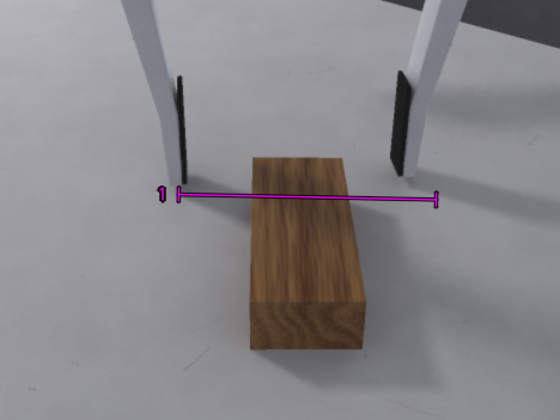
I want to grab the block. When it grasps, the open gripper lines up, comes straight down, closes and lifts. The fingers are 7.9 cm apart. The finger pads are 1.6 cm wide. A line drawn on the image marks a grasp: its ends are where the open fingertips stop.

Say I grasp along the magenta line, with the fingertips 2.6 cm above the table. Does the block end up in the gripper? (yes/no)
no
